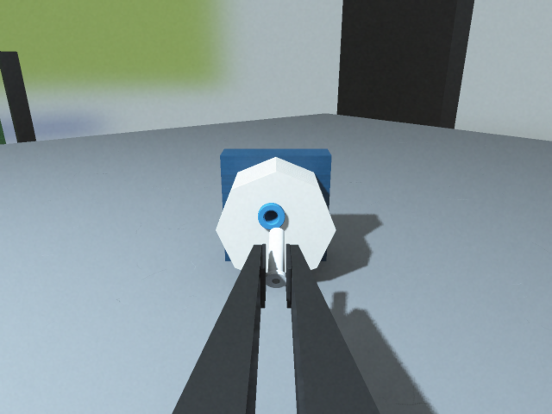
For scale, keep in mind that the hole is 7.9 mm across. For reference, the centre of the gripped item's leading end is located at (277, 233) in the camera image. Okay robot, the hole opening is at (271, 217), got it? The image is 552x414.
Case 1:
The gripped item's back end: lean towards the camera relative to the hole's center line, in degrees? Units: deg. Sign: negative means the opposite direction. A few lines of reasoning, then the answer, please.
If it were straight, the gripped item would be seen about 24° from end-on
It's seen about 45° from end-on
Its back end leans 45 - 24 = 21° further from the camera, so its tip points nearer to the camera
Answer: -21
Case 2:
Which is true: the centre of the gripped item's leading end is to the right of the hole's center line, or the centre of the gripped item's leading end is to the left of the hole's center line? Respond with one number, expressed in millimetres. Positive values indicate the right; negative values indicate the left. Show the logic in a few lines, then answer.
Tip at (277, 233), hole at (271, 217)
Gap along the axis ≈ 41.7 mm
Pushed straight in, it lands at (276, 203)
Its miss has a component of 5.3 px to the right
Scale that way ≈ 1.74 px/mm
Offset = 5.3 / 1.74 = 3.0 mm
Answer: 3.0
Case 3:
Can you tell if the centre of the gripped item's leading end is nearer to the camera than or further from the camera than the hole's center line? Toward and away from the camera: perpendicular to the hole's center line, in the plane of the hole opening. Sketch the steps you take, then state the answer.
Tip at (277, 233), hole at (271, 217)
Gap along the axis ≈ 41.7 mm
Pushed straight in, it lands at (276, 203)
Its miss has a component of 14.3 px nearer to the camera
Scale that way ≈ 1.63 px/mm
Offset = 14.3 / 1.63 = 8.8 mm
Answer: nearer
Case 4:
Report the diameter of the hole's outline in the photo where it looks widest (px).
14 px
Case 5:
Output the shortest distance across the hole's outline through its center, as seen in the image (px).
13 px
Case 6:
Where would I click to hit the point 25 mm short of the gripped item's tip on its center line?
(276, 275)
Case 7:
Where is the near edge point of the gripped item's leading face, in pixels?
(277, 227)
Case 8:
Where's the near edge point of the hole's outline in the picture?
(271, 211)
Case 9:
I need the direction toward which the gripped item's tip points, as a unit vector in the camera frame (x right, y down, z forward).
[0.02, -0.66, 0.75]
